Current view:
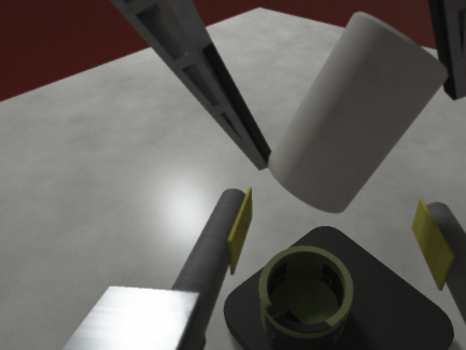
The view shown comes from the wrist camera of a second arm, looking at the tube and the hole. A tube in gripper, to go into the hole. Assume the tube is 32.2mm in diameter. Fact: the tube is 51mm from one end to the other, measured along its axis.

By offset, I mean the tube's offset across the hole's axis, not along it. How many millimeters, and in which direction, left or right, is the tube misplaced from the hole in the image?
3.5 mm, left

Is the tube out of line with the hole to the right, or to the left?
left

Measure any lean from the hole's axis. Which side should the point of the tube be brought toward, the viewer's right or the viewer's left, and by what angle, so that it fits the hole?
The viewer's right, 27°

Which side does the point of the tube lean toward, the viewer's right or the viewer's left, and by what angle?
The viewer's left, 27°

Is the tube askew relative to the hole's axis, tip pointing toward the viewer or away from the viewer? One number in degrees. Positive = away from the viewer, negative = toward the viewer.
-19

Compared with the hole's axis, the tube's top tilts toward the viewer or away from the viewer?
Away

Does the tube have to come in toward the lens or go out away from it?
in

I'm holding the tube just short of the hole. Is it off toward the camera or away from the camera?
It's off away from the camera.

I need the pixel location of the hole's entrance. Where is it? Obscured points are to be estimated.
(306, 284)

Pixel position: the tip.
(307, 182)

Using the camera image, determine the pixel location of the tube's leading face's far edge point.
(304, 163)

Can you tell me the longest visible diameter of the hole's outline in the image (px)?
80 px

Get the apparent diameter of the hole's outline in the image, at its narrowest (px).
72 px

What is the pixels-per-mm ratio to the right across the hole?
2.4

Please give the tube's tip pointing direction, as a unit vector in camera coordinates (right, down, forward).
[-0.51, 0.76, 0.40]

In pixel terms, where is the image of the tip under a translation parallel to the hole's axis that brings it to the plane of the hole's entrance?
(301, 256)

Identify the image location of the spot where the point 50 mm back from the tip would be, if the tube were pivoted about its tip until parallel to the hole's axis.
(321, 29)
